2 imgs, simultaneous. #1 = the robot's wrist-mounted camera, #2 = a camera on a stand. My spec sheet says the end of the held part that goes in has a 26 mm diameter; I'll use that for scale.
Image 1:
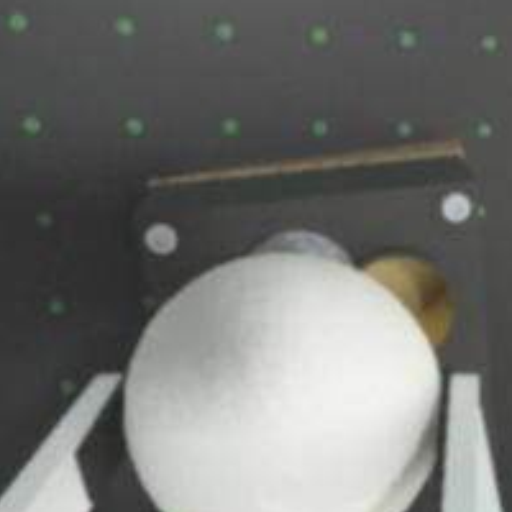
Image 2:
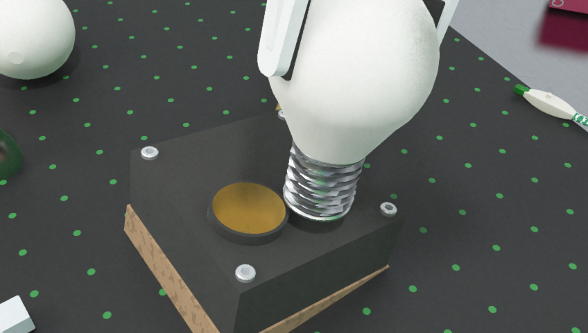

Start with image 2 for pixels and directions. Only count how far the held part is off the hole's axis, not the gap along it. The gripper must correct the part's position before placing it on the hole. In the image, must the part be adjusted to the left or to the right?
To the left

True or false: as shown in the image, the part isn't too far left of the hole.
True

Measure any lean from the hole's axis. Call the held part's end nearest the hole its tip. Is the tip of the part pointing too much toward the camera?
Yes

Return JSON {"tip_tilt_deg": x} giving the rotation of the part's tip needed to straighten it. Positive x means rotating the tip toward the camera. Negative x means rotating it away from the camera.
{"tip_tilt_deg": -2}

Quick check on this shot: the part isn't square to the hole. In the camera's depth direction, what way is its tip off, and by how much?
Toward the camera, 2°

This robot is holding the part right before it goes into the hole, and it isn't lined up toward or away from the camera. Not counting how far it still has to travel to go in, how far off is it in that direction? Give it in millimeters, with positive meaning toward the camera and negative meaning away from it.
-6.9 mm
